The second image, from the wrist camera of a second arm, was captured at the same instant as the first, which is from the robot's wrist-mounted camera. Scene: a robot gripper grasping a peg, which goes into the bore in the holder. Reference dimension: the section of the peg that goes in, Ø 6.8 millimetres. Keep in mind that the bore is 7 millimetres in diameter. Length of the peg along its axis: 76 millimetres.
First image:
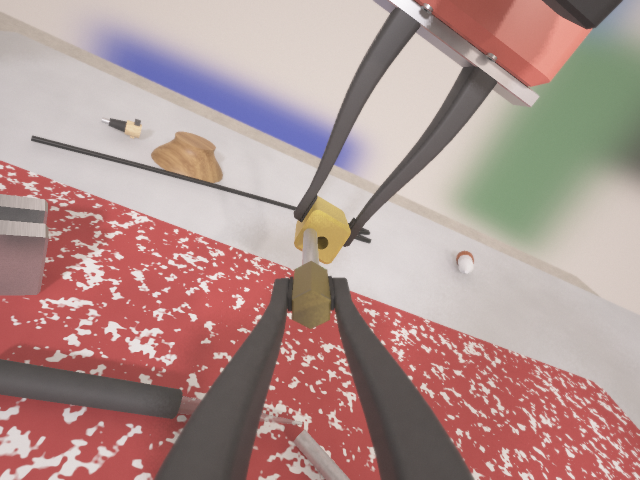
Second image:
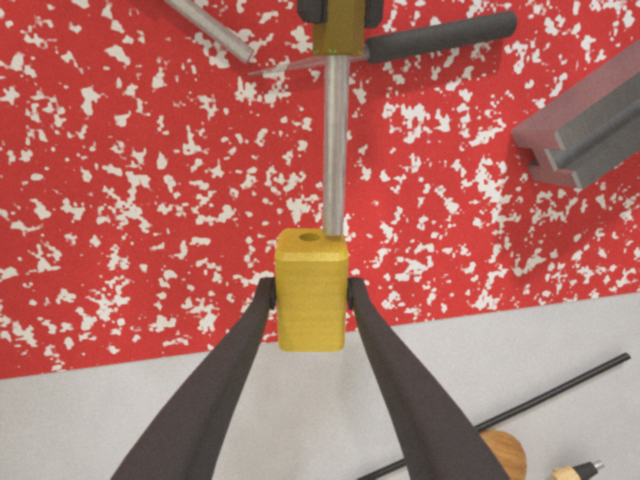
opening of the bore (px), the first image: (321,242)
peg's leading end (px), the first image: (310,234)
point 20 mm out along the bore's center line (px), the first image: (322,257)
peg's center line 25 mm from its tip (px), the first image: (310,252)
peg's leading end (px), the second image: (332,231)
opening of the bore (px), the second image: (309,237)
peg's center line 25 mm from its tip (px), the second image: (334,154)
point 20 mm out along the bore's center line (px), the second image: (309,177)
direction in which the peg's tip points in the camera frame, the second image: [-0.01, 0.92, 0.40]
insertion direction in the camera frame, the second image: [-0.01, 0.92, 0.40]
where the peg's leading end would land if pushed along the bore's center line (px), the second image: (332,238)
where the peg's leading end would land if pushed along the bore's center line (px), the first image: (310,233)
